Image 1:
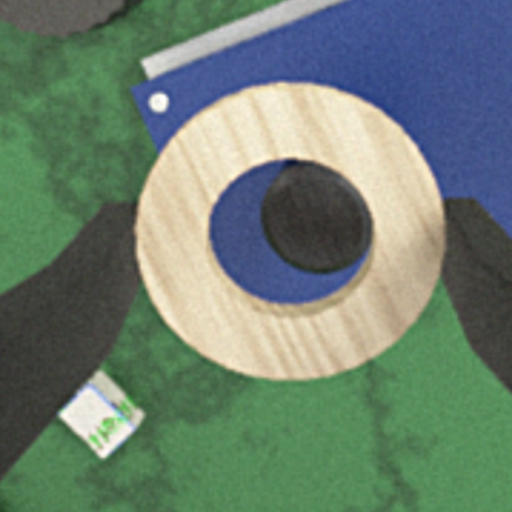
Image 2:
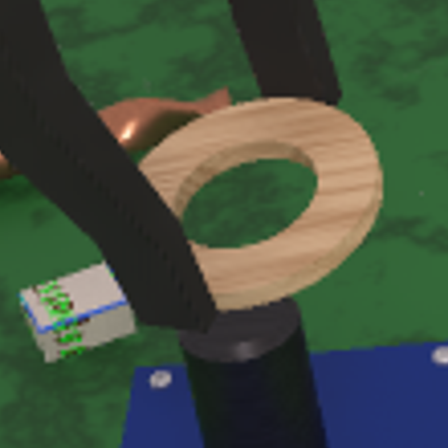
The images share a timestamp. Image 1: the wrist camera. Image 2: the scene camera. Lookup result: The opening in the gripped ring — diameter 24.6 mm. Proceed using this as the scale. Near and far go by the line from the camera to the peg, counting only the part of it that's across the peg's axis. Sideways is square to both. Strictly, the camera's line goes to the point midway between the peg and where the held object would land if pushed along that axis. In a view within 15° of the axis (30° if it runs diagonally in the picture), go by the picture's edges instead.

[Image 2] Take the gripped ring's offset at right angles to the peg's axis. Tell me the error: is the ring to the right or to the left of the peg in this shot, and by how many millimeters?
To the right, 6 millimeters
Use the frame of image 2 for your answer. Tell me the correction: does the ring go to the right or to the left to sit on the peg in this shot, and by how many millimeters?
To the left, 6 millimeters
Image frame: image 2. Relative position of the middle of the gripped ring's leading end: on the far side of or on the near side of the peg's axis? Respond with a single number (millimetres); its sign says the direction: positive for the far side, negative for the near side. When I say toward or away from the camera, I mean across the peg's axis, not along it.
-4
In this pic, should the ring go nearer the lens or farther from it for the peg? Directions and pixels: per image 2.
Farther
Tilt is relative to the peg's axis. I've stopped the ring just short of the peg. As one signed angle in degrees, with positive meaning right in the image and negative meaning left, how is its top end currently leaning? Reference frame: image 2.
-7°
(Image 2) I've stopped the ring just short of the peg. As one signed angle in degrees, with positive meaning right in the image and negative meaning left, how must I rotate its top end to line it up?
7°
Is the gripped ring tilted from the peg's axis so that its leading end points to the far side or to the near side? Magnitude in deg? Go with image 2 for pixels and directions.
8° to the far side
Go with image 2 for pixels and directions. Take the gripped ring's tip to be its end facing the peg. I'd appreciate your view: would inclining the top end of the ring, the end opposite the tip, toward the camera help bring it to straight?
No
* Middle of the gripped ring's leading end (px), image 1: (290, 228)
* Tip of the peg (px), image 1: (315, 223)
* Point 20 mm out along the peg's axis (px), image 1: (295, 268)
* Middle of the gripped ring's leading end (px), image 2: (251, 211)
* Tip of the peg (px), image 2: (236, 313)
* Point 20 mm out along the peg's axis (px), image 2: (215, 216)
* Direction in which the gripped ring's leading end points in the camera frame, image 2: [0.31, 0.67, 0.67]
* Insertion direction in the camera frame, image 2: [0.20, 0.79, 0.58]
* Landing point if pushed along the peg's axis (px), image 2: (274, 318)
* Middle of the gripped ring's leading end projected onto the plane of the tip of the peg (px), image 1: (313, 184)
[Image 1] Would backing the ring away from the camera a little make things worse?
No
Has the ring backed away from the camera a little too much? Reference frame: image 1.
No
